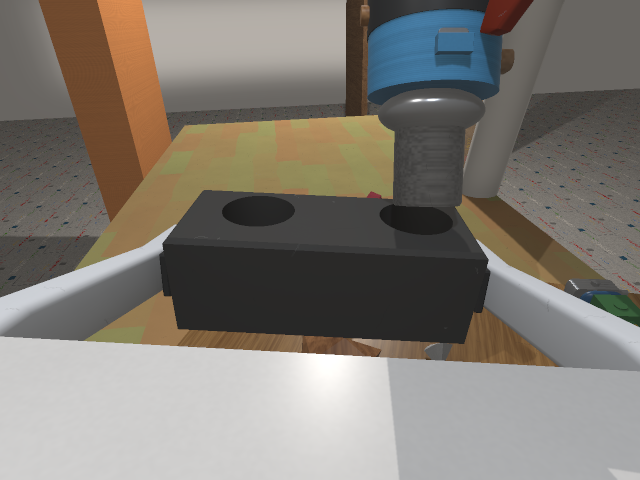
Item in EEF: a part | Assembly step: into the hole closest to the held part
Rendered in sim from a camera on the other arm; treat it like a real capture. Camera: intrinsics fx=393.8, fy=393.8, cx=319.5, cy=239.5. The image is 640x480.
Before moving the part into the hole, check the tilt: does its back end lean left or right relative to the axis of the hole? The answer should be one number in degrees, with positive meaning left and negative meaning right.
8
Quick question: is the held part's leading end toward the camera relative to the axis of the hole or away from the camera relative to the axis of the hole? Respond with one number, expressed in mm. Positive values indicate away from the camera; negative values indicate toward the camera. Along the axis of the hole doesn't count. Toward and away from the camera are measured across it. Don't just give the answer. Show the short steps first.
Tip at (426, 205), hole at (415, 217)
Gap along the axis ≈ 6.2 mm
Pushed straight in, it lands at (423, 222)
Its miss has a component of 3.4 px toward the camera
Scale that way ≈ 1.27 px/mm
Offset = 3.4 / 1.27 = 2.7 mm
Answer: -2.7
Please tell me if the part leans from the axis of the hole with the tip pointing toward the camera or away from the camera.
Toward
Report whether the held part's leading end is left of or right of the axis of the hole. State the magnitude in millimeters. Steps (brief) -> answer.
Tip at (426, 205), hole at (415, 217)
Gap along the axis ≈ 6.2 mm
Pushed straight in, it lands at (423, 222)
Its miss has a component of 8.2 px right
Scale that way ≈ 3.09 px/mm
Offset = 8.2 / 3.09 = 2.7 mm
Answer: 2.7 mm right
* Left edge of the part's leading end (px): (394, 204)
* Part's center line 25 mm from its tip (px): (429, 125)
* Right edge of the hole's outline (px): (453, 223)
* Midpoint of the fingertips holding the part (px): (429, 27)
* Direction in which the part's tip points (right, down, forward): [0.00, 0.99, 0.14]
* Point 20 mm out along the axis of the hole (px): (425, 160)
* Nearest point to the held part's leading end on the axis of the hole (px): (418, 200)
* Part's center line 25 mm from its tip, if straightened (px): (441, 126)
